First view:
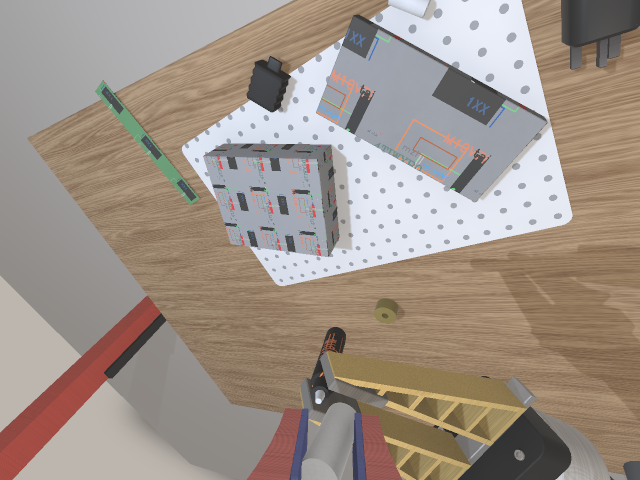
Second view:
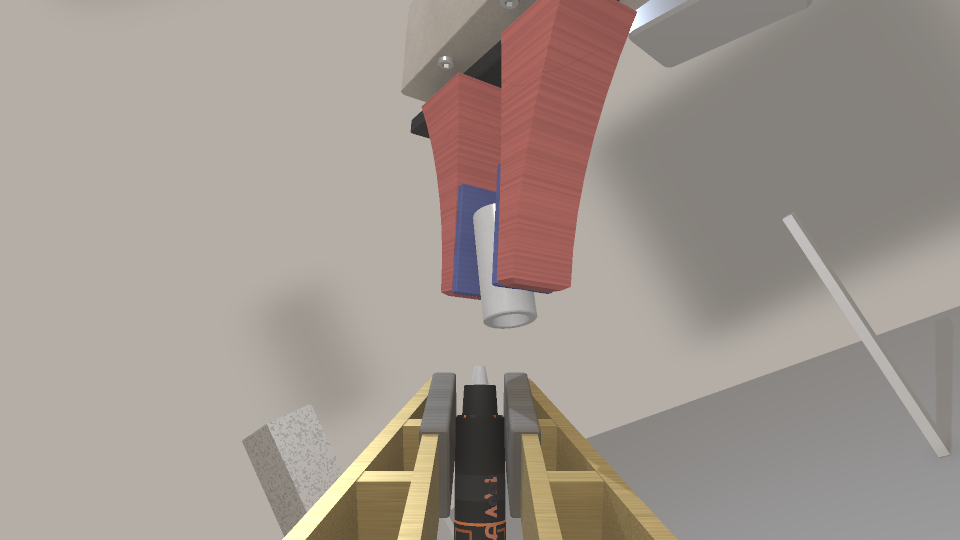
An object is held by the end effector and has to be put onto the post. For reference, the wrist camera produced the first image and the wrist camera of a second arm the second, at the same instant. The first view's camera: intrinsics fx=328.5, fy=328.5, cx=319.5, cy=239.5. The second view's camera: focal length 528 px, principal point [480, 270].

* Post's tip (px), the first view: [318, 401]
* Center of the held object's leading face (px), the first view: [343, 417]
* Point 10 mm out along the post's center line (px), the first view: [314, 416]
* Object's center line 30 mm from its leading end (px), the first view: [318, 477]
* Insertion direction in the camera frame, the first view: [0.17, -0.15, 0.98]
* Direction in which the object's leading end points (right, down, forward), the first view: [0.34, -0.13, 0.93]
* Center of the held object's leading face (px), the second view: [510, 320]
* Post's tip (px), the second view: [479, 366]
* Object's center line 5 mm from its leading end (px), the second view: [508, 302]
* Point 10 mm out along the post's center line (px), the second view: [479, 328]
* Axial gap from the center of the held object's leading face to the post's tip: 10.6 mm
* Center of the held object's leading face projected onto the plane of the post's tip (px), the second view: [511, 362]
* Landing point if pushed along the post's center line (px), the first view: [345, 401]
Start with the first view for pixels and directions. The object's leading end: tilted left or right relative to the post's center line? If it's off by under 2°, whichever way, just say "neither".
Right
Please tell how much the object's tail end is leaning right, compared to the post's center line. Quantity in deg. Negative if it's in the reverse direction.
-10
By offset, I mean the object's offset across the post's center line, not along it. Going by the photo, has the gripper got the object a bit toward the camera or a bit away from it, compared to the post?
A bit toward the camera, 3.3 mm.
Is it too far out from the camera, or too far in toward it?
Too far in toward the camera, 3.3 mm.
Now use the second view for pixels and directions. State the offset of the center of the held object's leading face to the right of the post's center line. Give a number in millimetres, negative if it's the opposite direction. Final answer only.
+8.0
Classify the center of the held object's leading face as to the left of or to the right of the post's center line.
Right
